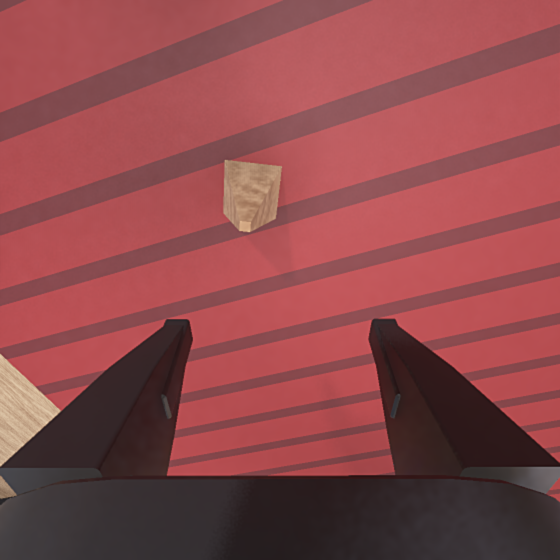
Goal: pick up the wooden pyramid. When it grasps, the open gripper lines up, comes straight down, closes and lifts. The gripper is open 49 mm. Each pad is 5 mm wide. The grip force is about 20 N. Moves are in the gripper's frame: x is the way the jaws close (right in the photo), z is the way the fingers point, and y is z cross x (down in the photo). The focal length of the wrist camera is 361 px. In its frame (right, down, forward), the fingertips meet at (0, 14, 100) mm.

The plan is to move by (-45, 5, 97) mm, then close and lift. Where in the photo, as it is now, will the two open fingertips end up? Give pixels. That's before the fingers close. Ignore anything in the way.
(141, 207) and (238, 207)

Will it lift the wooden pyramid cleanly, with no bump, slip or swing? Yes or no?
No

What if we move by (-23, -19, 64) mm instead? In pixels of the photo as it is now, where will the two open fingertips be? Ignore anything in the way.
(158, 183) and (283, 182)

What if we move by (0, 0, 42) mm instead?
(214, 253) and (346, 253)

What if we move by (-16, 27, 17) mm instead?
(167, 353) and (304, 353)

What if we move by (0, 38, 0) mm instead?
(207, 414) and (353, 414)

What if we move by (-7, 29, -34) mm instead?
(152, 514) and (354, 514)

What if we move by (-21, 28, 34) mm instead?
(165, 324) and (288, 324)
